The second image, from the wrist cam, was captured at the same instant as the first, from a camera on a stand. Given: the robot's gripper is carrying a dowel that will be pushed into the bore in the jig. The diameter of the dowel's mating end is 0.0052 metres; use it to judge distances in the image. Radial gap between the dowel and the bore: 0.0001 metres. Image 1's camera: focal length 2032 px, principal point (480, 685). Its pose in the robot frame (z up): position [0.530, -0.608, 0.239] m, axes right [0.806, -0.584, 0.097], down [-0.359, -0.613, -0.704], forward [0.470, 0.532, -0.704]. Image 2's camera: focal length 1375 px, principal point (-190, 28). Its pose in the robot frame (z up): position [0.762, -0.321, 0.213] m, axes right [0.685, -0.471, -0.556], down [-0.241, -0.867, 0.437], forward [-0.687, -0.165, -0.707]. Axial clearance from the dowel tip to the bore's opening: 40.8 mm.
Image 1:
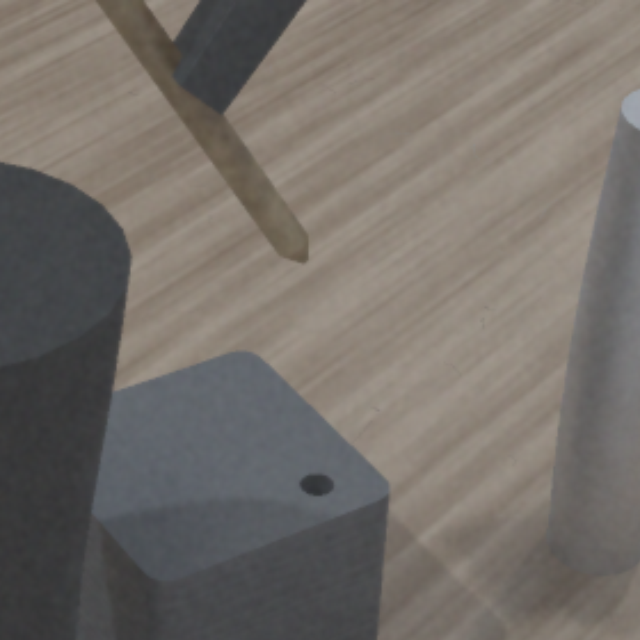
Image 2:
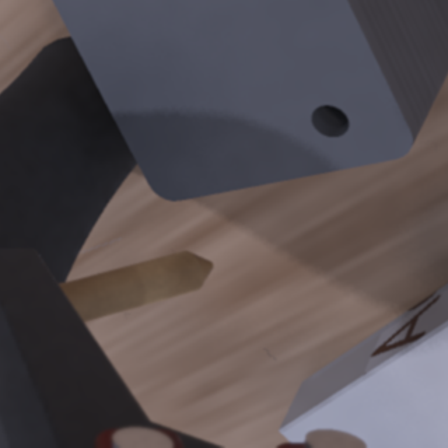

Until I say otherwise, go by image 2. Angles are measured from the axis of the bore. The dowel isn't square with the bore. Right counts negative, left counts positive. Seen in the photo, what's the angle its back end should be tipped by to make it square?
-34°
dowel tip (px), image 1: (305, 261)
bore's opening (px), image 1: (317, 484)
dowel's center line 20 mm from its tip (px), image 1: (227, 151)
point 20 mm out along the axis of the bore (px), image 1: (322, 382)
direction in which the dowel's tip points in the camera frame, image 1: [0.48, 0.63, 0.61]
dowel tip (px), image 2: (211, 265)
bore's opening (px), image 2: (330, 121)
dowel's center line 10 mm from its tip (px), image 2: (144, 283)
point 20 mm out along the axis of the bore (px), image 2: (287, 192)
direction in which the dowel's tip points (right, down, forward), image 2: [0.93, -0.17, 0.33]
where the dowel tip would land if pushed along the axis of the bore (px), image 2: (307, 110)
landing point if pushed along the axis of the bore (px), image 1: (295, 481)
